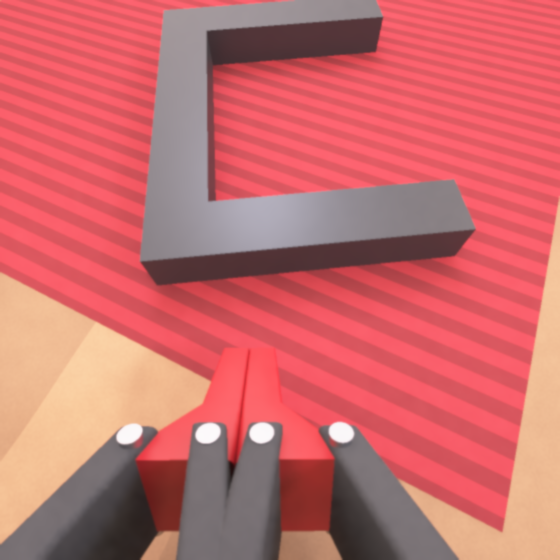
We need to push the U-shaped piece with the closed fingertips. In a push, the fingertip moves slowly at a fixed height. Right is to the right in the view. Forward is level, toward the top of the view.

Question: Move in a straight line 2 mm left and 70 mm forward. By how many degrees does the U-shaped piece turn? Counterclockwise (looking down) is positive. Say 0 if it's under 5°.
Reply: 0

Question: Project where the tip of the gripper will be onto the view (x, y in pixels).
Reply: (254, 191)

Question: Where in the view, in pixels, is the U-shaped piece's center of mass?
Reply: (252, 115)
